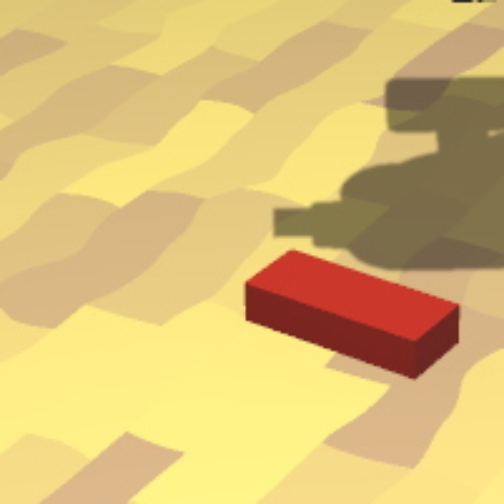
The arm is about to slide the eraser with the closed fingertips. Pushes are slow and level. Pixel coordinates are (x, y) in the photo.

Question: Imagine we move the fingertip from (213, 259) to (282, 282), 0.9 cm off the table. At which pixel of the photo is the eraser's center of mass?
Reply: (351, 312)

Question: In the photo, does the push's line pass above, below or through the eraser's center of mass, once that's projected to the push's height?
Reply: Through it

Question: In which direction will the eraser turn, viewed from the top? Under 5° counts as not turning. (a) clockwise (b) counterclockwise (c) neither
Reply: c
